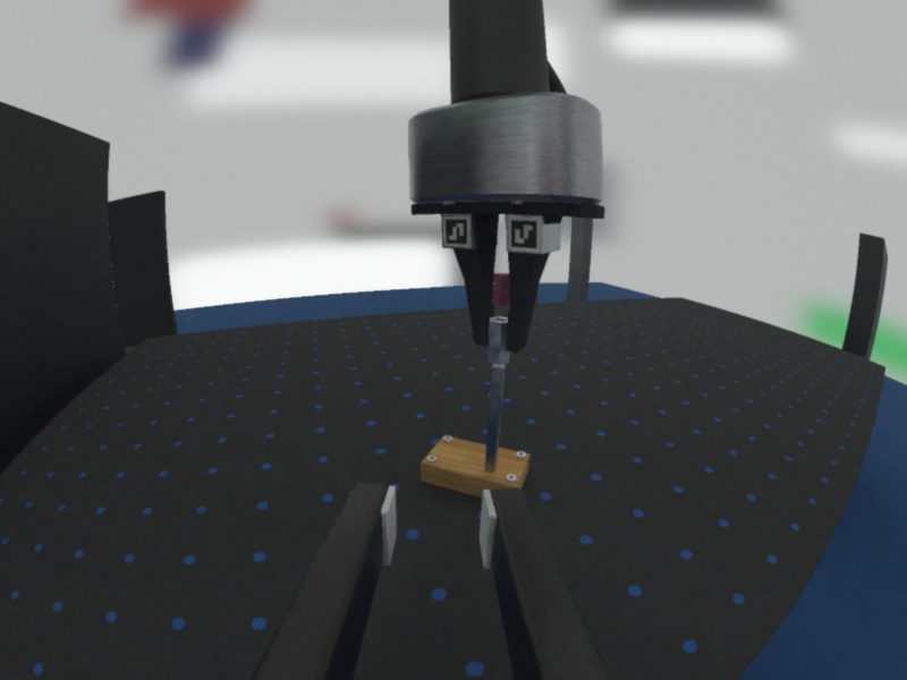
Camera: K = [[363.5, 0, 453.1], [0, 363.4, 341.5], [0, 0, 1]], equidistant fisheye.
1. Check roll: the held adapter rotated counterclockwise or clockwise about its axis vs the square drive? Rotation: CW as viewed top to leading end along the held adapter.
clockwise
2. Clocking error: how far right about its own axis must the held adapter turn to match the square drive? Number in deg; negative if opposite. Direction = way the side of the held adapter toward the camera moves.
11
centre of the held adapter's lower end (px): (498, 360)
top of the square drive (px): (498, 365)
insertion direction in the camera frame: [-0.01, 0.95, 0.30]
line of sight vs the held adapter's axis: 70°
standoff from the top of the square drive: 3 mm
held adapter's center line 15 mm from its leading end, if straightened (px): (499, 333)
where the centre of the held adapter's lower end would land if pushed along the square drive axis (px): (498, 365)
